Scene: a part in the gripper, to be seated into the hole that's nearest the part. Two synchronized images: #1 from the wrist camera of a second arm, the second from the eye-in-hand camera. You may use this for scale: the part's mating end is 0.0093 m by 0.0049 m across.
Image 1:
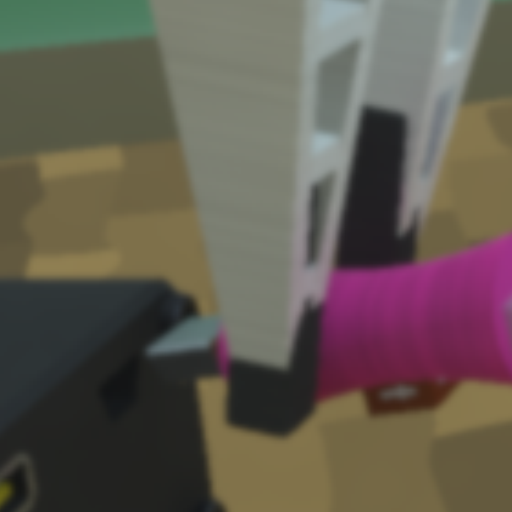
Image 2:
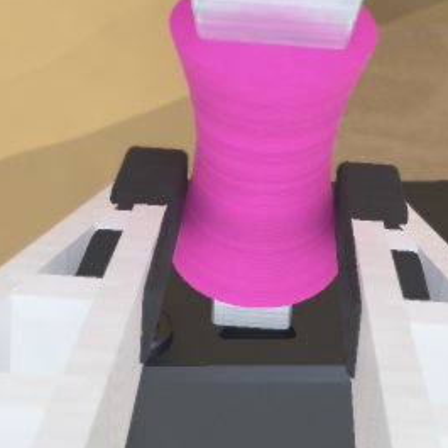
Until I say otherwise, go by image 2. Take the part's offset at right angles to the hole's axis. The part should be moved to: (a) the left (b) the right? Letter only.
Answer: b
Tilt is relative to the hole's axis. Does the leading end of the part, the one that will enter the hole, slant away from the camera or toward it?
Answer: away
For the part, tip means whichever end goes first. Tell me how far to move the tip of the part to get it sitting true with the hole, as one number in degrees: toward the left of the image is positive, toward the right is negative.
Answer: -5°
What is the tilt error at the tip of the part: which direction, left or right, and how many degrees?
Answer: Left, 5°
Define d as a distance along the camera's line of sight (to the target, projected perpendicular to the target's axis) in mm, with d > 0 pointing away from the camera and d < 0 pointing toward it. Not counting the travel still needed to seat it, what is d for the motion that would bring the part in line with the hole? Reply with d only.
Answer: 4.3
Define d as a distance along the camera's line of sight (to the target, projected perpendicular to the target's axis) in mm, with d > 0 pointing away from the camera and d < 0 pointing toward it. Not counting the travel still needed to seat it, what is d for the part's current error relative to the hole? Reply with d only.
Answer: -4.3
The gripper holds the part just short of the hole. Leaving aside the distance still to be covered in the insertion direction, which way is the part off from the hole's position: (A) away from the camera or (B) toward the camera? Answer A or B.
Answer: B
